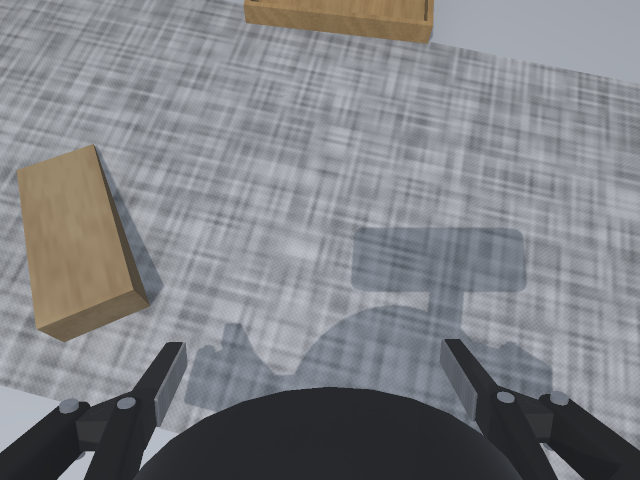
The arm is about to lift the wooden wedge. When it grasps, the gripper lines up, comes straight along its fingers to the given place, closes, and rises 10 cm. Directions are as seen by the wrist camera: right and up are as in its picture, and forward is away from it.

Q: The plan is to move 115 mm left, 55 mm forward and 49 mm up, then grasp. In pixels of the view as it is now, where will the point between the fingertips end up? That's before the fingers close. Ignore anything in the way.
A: (71, 220)

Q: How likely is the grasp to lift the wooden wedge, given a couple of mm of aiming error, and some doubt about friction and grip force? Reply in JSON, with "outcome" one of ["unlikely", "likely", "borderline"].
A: {"outcome": "borderline"}
